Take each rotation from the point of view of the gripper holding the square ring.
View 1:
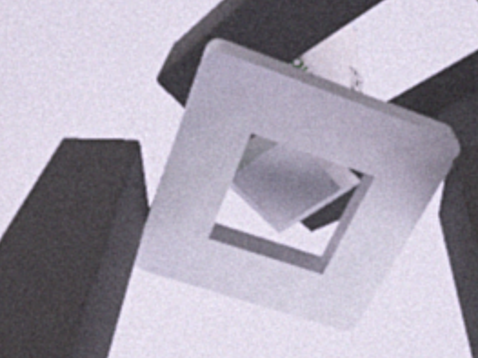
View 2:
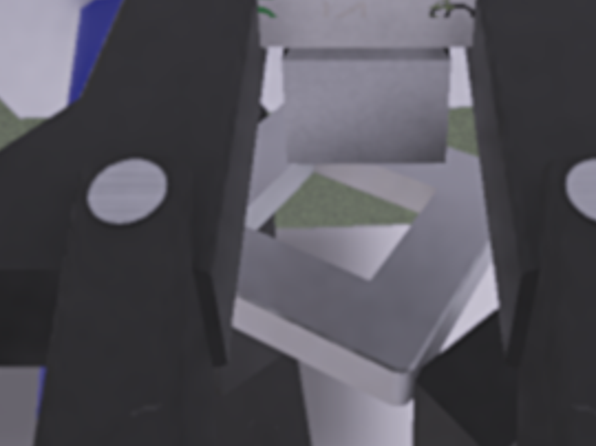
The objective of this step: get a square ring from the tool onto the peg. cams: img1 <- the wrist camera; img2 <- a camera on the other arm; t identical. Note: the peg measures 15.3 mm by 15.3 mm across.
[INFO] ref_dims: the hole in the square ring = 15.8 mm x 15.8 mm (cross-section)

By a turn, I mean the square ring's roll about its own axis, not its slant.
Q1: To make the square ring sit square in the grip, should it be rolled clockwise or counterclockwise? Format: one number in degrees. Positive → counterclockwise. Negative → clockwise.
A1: +21.2

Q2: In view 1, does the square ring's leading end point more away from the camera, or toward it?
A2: Away

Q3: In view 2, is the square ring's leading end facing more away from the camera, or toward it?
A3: Toward
